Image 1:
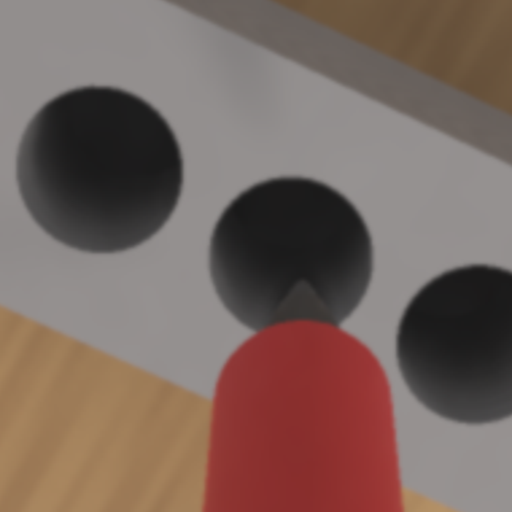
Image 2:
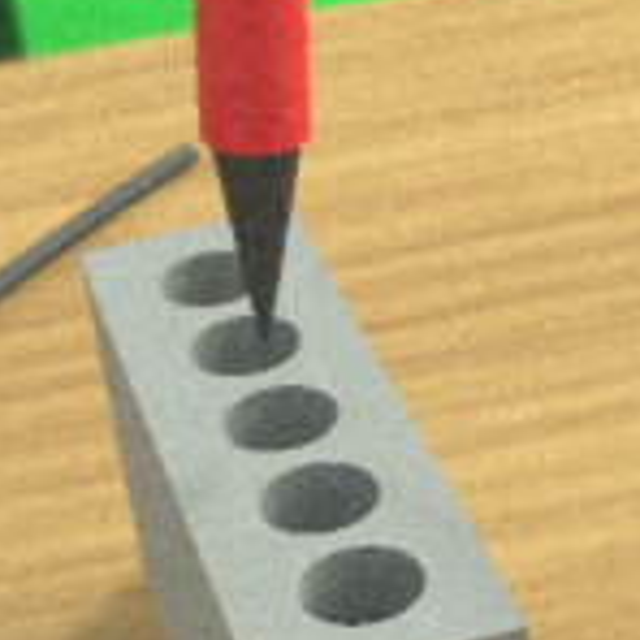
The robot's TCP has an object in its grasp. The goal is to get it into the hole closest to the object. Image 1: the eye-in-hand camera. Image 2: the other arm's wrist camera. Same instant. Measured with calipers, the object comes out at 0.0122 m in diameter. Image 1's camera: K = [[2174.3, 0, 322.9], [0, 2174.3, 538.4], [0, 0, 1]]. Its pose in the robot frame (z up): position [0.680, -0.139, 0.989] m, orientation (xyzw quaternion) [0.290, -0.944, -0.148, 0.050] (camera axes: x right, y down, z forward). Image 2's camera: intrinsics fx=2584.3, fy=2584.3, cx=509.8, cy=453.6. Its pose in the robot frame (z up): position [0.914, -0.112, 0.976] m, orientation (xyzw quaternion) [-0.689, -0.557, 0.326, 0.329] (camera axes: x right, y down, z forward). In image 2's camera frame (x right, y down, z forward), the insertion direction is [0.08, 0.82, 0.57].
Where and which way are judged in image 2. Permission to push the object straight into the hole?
Not yet. Tilt the object's tail end 6 degrees left and 4 degrees to the near side, pivoting on its leading end. Shift the object 1 mm to the near side. Then push it straight in.
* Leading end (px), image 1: (302, 288)
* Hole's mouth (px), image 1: (291, 259)
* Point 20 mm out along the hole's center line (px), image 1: (289, 309)
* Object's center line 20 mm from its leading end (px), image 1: (302, 379)
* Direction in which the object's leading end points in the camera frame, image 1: [-0.01, -0.43, 0.91]
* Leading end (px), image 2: (264, 337)
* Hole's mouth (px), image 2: (280, 418)
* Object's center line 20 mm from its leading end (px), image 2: (257, 175)
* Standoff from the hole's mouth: 11 mm
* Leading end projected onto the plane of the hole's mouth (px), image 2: (277, 414)
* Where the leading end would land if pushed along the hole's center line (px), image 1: (302, 262)

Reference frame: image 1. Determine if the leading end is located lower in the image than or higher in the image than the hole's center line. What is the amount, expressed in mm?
0 mm

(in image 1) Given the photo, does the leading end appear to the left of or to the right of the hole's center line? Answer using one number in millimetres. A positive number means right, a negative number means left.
+1

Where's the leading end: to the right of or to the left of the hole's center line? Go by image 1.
Right

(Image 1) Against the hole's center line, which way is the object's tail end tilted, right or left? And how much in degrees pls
0 degrees
